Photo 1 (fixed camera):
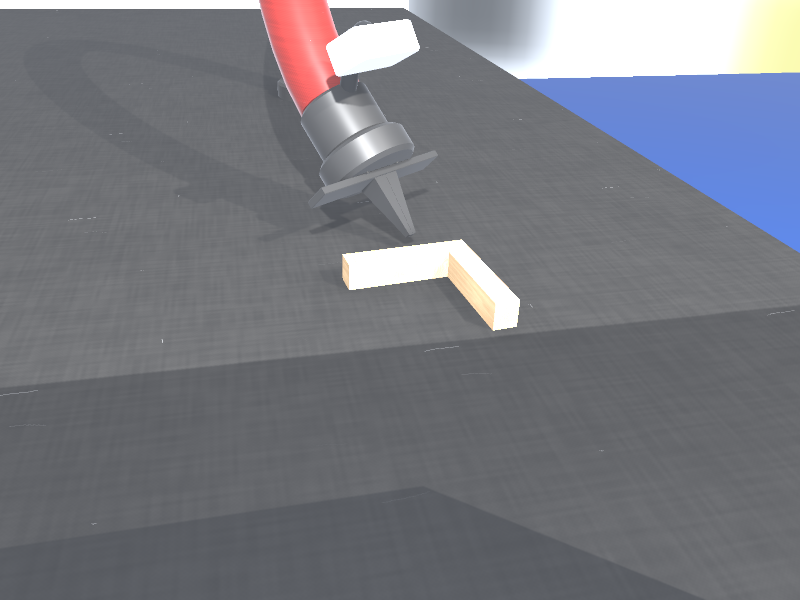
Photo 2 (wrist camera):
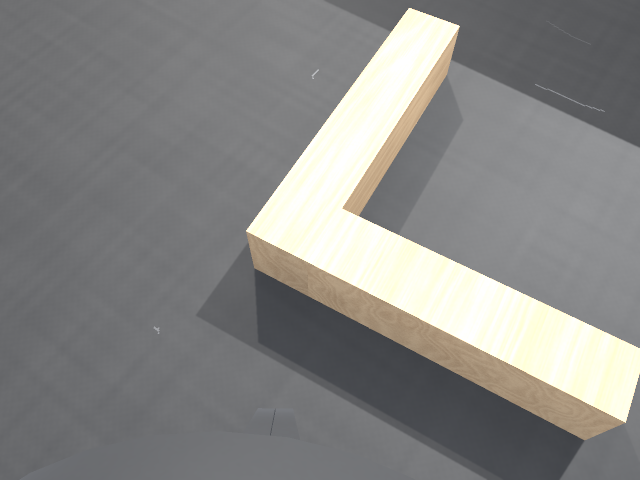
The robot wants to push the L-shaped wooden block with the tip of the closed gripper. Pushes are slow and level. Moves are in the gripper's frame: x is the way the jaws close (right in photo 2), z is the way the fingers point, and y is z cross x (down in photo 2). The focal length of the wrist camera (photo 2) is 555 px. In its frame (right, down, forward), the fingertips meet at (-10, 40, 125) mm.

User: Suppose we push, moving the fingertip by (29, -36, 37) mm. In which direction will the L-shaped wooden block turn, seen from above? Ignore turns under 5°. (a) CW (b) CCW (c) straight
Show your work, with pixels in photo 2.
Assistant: The push goes from (275, 416) to (394, 223).
In photo 2, it goes mostly up.
The center of mass is at (401, 211). Projected to the push's height, it's at (402, 207).
The push's line passes through the center of mass.
Pushing up, through the center of mass, slides it with almost no turn.
Answer: c

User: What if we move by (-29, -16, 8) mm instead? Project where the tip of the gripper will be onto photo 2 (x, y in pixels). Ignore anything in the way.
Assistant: (153, 334)

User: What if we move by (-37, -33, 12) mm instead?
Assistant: (118, 255)

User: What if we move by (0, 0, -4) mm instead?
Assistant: (274, 427)
